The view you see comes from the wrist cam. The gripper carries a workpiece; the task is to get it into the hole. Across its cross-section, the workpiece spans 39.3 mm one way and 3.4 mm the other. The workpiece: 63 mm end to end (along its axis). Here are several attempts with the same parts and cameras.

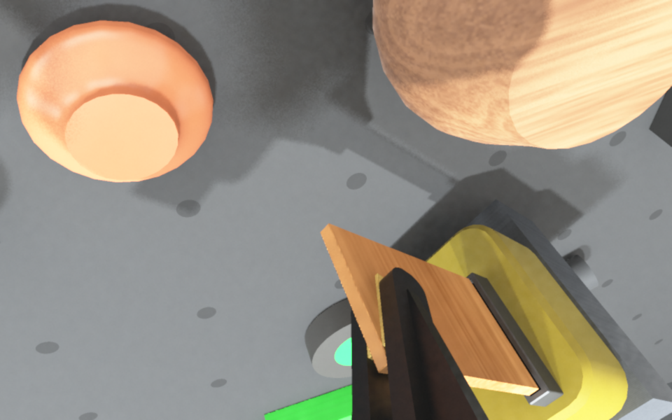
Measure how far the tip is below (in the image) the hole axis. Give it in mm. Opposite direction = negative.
0.0

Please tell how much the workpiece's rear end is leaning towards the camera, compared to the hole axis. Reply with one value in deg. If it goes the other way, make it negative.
0.0

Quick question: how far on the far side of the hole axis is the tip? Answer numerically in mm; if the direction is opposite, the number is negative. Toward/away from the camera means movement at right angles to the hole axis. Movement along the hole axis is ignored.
0.0

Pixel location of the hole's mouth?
(498, 332)

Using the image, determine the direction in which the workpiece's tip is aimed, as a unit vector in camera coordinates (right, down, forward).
[0.71, 0.30, 0.64]

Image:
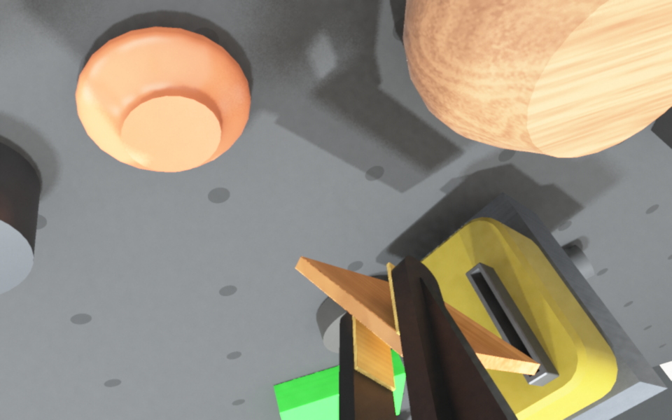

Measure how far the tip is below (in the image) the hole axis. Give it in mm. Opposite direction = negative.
5.9

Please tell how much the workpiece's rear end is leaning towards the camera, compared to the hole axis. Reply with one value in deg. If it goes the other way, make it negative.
2.3

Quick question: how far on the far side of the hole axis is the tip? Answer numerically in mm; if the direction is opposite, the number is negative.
-2.0

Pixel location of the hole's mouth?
(502, 318)

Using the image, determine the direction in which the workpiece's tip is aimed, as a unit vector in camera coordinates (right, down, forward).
[0.67, 0.27, 0.69]

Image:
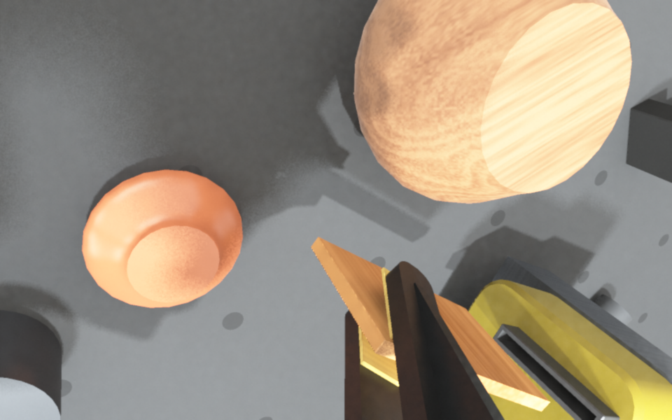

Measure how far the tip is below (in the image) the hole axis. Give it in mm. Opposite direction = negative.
-3.5

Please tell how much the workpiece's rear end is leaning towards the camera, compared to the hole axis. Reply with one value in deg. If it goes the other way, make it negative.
2.5

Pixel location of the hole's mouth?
(541, 373)

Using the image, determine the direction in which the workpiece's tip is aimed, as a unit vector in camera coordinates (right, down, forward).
[0.73, 0.39, 0.55]

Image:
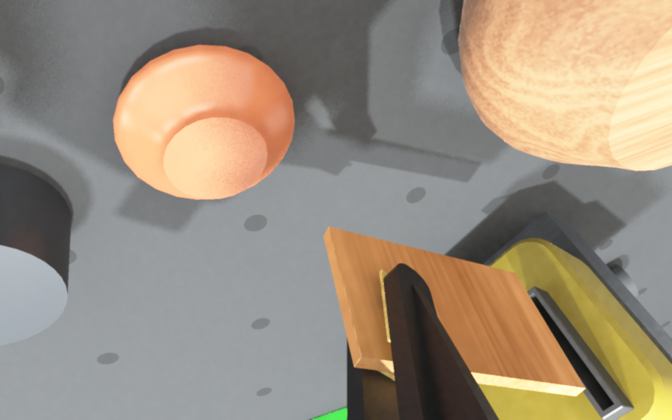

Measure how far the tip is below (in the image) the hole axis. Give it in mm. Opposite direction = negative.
-3.1

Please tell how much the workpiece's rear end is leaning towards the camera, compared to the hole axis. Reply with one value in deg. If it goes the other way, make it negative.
-16.6

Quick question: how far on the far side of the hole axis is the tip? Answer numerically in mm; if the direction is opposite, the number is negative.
-2.3

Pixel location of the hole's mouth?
(565, 347)

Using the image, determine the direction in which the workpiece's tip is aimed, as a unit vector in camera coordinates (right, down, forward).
[0.89, 0.23, 0.40]

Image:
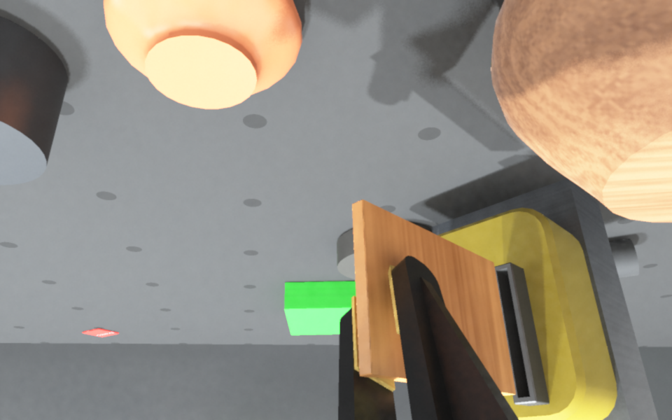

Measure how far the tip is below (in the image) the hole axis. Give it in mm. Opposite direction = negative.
0.0

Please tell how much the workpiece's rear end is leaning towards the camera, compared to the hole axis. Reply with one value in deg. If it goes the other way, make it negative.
0.3

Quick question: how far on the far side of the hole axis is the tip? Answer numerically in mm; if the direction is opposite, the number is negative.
0.0

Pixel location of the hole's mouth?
(512, 329)

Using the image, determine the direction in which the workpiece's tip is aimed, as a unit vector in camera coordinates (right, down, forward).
[0.69, 0.30, 0.66]

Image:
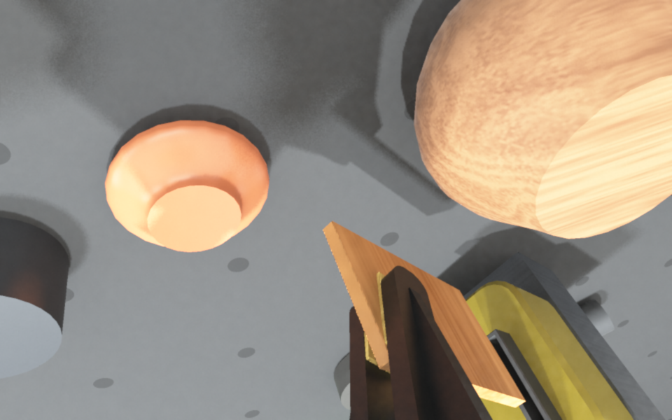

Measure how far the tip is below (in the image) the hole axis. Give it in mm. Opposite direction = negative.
-10.5

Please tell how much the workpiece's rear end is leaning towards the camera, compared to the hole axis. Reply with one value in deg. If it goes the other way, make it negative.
4.5

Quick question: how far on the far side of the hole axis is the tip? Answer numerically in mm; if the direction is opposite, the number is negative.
-0.4

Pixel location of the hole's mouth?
(519, 388)

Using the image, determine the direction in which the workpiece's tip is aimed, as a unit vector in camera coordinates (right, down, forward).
[0.65, 0.37, 0.66]
